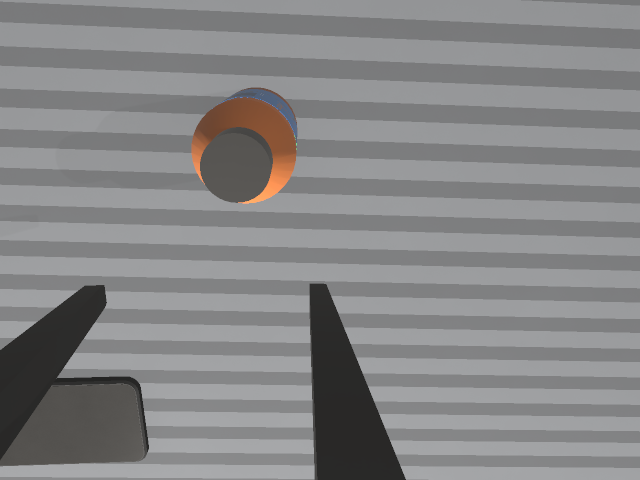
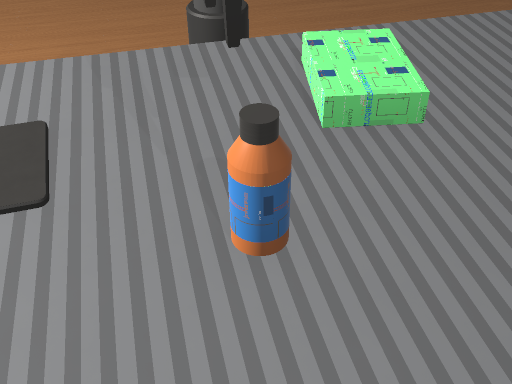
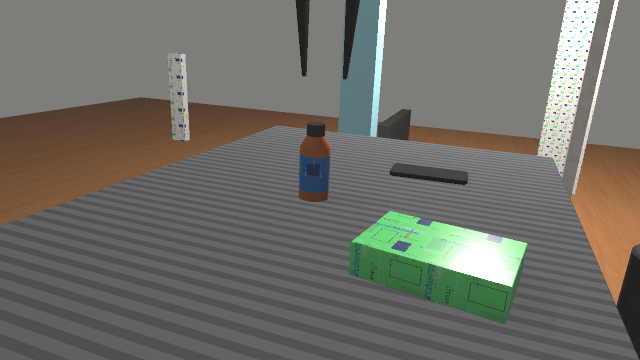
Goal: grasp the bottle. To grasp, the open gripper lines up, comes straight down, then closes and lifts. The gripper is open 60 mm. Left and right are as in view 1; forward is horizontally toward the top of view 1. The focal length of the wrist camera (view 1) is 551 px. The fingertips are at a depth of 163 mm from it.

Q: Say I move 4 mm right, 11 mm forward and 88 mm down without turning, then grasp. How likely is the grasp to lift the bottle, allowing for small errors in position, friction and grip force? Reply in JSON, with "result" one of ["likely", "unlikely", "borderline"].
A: {"result": "unlikely"}
